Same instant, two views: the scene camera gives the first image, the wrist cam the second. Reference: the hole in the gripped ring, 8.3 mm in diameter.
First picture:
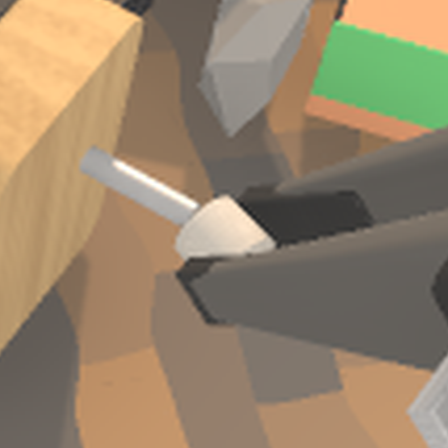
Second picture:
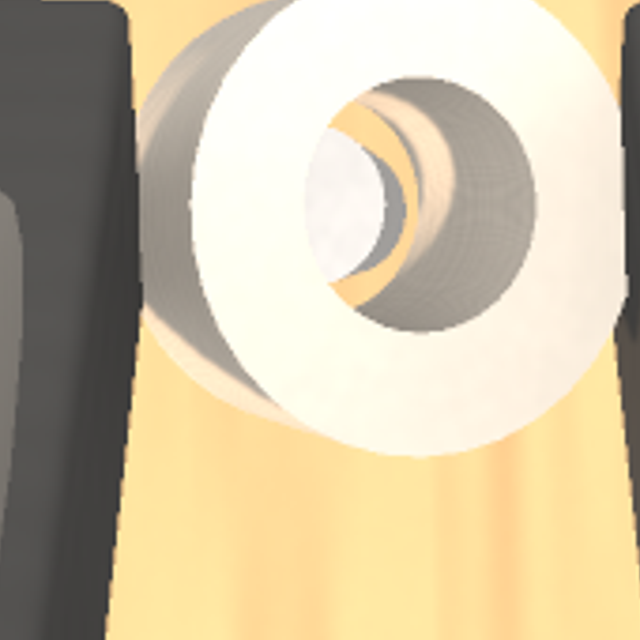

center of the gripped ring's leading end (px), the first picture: (202, 224)
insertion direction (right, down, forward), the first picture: [-0.82, -0.48, 0.30]
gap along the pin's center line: 3 mm

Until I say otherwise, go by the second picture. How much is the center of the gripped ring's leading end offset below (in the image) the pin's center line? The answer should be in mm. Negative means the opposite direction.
0

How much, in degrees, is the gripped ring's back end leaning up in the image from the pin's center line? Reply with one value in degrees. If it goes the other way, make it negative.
0

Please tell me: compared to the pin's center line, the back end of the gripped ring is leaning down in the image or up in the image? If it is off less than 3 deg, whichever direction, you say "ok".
ok
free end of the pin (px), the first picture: (193, 216)
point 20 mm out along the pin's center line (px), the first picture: (275, 261)

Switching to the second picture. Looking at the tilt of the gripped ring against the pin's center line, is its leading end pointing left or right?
left

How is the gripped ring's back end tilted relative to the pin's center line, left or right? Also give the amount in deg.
right, 19 deg
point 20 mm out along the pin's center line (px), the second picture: (264, 198)
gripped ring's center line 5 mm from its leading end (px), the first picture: (218, 239)
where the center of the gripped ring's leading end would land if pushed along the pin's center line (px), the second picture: (321, 204)
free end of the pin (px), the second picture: (307, 204)
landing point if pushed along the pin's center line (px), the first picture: (191, 218)
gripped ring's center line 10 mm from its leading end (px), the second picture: (390, 203)
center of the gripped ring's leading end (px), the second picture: (317, 203)
